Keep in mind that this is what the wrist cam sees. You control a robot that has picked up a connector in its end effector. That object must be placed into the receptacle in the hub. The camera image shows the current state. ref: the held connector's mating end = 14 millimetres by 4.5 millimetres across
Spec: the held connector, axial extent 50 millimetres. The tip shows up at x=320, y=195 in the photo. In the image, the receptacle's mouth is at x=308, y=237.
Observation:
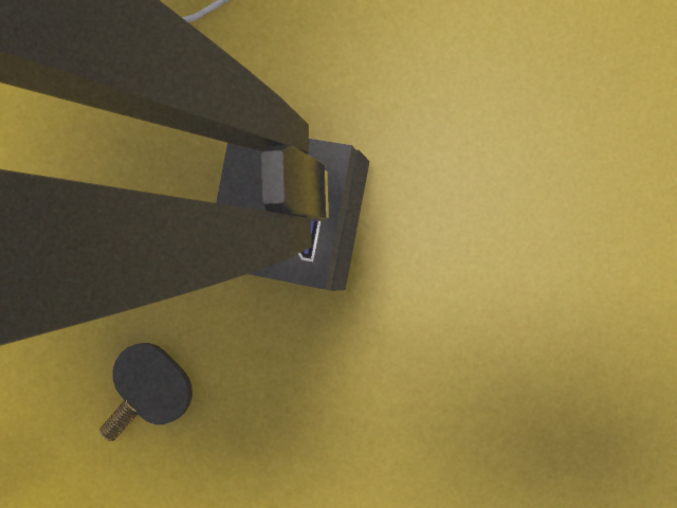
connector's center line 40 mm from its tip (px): x=284, y=181
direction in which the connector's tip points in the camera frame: [0.20, 0.01, 0.98]
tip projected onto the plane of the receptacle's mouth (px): x=336, y=203
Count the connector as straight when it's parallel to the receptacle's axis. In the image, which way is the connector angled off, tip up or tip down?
Tip up
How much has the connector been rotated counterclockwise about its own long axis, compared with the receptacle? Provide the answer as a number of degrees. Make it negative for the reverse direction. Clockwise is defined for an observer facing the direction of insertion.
12
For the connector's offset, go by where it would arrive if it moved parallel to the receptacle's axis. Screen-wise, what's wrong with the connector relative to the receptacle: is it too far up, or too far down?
It's too far up on the screen.
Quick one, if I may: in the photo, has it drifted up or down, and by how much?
Up, 11.1 mm
